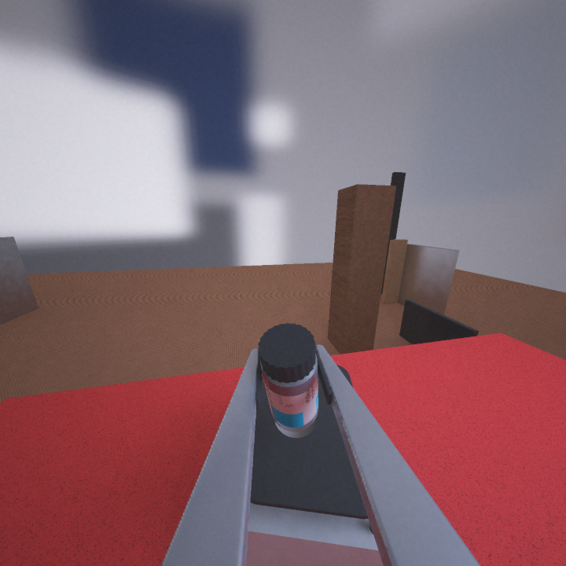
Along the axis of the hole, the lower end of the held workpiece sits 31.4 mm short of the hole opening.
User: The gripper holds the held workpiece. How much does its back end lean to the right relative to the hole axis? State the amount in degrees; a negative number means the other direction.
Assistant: -5

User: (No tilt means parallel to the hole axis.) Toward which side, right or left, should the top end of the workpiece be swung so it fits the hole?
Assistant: right

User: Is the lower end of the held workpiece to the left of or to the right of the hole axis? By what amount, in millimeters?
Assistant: 1 mm left

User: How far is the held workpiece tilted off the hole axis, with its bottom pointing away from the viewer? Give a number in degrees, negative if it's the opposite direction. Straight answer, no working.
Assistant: 15

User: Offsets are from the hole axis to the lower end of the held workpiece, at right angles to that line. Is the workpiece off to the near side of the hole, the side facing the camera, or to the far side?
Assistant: near

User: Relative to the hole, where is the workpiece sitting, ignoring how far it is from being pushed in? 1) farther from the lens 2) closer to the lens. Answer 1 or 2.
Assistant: 2

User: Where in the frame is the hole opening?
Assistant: x=295, y=417

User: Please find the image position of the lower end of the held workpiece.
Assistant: x=294, y=406

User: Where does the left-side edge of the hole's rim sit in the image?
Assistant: x=274, y=415

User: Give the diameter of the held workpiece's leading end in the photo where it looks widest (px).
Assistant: 43

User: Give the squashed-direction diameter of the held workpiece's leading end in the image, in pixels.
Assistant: 41

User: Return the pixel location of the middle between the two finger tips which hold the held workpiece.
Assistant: x=287, y=350

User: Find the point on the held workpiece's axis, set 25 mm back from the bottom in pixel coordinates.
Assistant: x=291, y=384

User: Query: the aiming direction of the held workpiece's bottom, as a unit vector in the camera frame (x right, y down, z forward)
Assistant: [0.10, 0.86, 0.50]

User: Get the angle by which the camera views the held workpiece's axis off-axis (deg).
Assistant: 28

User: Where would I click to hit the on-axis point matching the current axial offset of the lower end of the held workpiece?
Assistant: x=295, y=385

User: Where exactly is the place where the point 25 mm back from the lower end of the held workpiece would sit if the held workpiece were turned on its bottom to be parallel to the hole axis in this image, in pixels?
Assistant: x=295, y=376

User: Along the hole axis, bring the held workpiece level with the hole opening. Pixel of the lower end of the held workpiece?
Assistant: x=293, y=440
